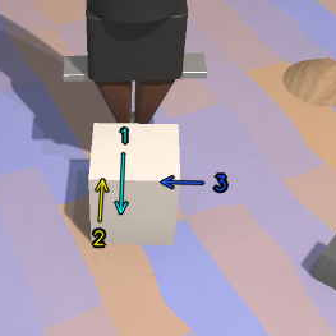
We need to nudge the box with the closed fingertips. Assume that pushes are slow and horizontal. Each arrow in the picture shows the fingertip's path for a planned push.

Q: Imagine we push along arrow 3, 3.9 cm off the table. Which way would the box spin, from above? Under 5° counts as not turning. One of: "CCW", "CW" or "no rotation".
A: no rotation
